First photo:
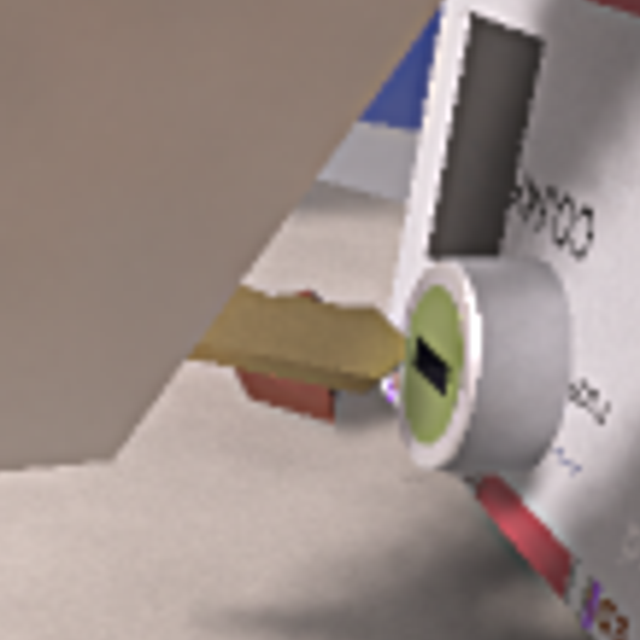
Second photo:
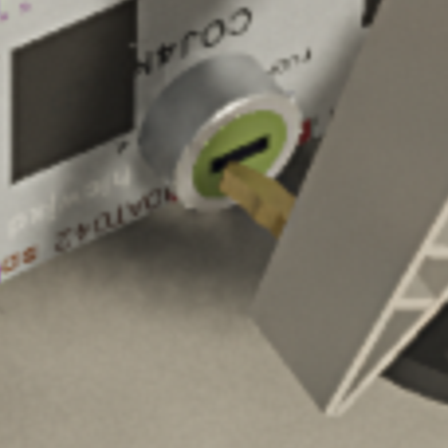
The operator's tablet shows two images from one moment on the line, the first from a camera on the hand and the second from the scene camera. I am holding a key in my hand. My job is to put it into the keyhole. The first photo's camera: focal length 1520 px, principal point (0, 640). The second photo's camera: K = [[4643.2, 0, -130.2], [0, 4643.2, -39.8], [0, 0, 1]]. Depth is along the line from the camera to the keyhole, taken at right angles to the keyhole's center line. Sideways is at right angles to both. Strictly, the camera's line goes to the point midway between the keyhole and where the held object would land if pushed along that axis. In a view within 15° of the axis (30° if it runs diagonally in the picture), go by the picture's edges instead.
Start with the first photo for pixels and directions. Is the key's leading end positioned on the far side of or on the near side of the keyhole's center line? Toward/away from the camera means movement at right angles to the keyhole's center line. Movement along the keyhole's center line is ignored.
far side
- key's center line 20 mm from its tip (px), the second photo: (319, 251)
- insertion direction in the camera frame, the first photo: [1.00, 0.00, 0.09]
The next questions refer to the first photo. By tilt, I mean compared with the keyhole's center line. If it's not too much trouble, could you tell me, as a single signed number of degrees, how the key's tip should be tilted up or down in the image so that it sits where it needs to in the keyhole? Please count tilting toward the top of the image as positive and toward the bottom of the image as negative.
+10°
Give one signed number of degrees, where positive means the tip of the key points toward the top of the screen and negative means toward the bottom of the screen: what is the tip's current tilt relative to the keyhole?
-10
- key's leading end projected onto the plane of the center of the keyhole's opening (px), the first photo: (422, 354)
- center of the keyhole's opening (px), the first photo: (431, 366)
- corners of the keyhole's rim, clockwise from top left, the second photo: (210, 159), (269, 132), (268, 149), (209, 176)
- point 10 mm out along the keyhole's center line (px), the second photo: (282, 203)
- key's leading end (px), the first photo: (399, 354)
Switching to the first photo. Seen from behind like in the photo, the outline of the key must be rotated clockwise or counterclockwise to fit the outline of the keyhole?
counterclockwise
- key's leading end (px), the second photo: (232, 172)
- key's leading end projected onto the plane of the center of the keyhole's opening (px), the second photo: (222, 160)
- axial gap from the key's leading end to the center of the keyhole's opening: 2.3 mm
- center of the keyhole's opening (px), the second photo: (239, 154)
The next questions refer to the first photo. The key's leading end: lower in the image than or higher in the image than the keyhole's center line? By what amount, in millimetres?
1.0 mm higher
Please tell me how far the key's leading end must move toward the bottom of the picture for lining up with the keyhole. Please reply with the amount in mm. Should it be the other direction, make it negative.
1.0
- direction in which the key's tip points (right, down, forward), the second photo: [-0.49, -0.46, 0.74]
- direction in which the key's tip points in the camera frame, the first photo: [0.97, 0.16, 0.18]
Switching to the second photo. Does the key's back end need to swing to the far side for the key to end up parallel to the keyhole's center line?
yes
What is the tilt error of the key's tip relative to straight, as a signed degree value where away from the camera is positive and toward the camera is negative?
+9°
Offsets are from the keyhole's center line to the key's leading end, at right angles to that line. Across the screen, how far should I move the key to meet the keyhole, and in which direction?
2.2 mm to the right
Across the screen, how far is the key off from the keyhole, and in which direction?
2.2 mm to the left
